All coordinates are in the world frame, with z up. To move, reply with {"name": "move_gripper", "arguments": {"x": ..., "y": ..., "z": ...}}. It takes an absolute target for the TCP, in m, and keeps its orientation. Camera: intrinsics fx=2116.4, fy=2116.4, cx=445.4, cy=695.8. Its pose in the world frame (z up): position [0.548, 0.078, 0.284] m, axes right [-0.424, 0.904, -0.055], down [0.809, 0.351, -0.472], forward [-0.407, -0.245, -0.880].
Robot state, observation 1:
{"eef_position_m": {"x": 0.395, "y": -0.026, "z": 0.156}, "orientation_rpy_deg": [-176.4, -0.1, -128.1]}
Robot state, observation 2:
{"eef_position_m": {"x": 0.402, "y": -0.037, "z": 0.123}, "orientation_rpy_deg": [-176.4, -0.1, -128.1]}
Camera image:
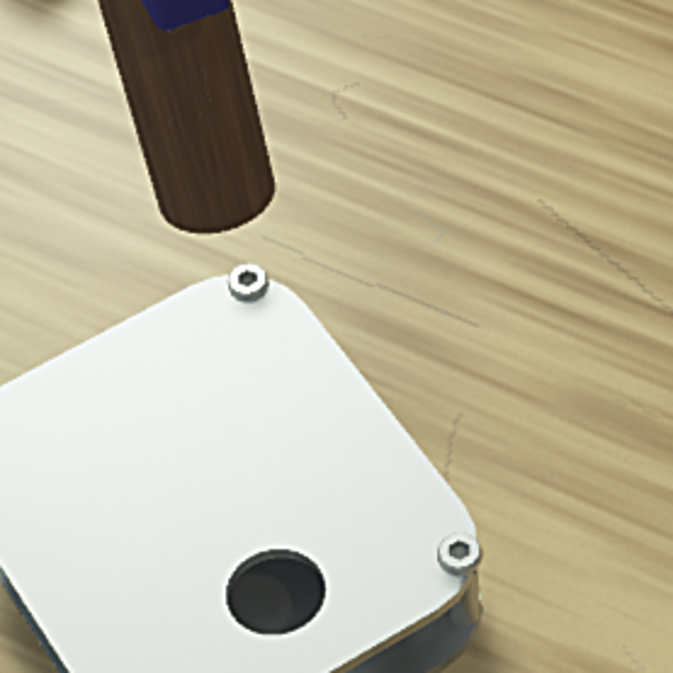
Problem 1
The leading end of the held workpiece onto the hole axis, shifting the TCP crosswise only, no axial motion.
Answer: {"name": "move_gripper", "arguments": {"x": 0.415, "y": -0.032, "z": 0.123}}
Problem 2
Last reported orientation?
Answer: [-176.4, -0.1, -128.1]
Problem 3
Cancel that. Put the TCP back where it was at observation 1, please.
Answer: {"name": "move_gripper", "arguments": {"x": 0.395, "y": -0.026, "z": 0.156}}
